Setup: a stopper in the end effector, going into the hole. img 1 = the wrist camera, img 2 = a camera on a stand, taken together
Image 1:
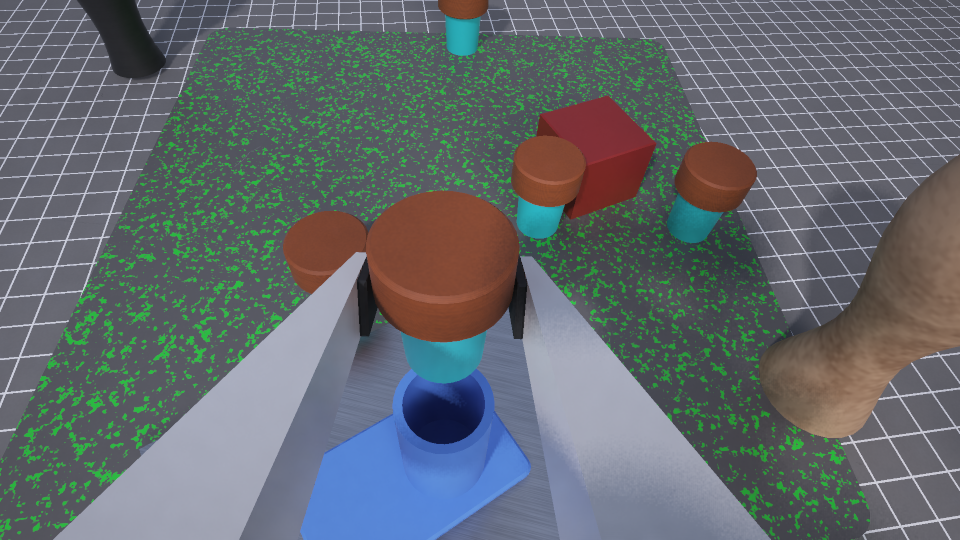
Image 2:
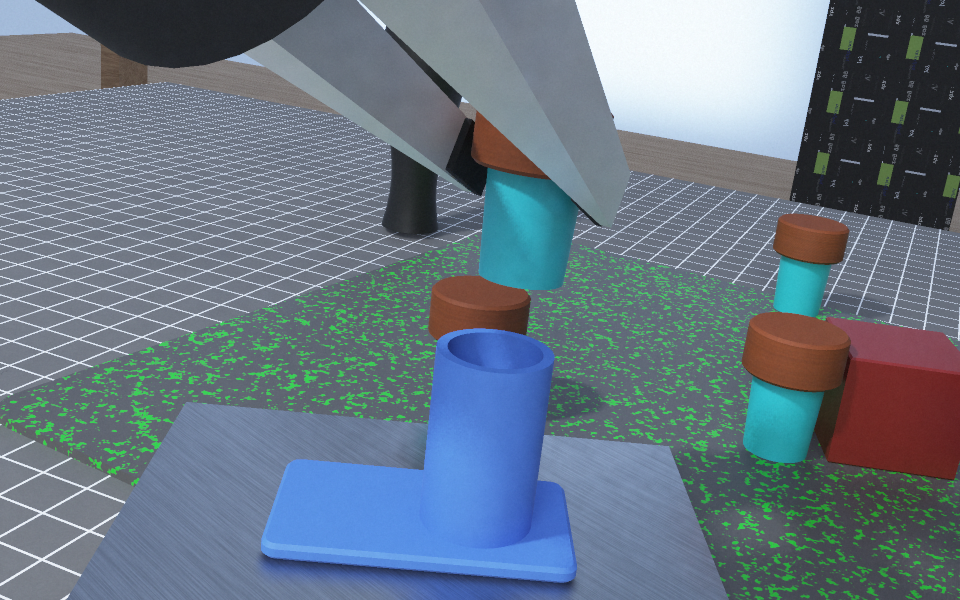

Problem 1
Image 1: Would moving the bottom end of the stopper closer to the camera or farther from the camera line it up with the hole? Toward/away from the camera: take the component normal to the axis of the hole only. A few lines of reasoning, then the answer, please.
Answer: Image 1: lower end at [444, 348], hole at [443, 403]
Image 2: lower end at [520, 277], hole at [495, 350]
Let g be the gap along the axis, d the offset away from image 1's camera, and s the offset to the right in image 1
s ≈ 0.2 mm
In image 1 it looks 13.4 mm out along the axis: 0.39 g + 0.92 d = 13.4
In image 2 it looks 17.2 mm out along the axis: 0.93 g + 0.32 d - 0.16 s = 17.2
Solving: g = 15.8 mm, d = 7.9 mm
Final answer: Closer
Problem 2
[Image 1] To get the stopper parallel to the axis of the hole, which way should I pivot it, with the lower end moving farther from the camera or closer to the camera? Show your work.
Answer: If it were straight, the stopper would be seen about 29° from end-on
It's seen about 32° from end-on
Its upper end leans 32 - 29 = 3° farther from the camera, so its lower end points closer to the camera
Final answer: Farther
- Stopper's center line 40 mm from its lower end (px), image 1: [443, 239]
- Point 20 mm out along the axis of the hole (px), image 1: [443, 369]
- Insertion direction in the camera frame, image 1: [-0.05, 0.60, 0.80]
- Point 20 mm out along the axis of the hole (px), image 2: [505, 266]
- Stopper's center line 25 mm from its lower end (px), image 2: [536, 170]
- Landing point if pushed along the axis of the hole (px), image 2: [512, 341]
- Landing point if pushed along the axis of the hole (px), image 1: [444, 376]
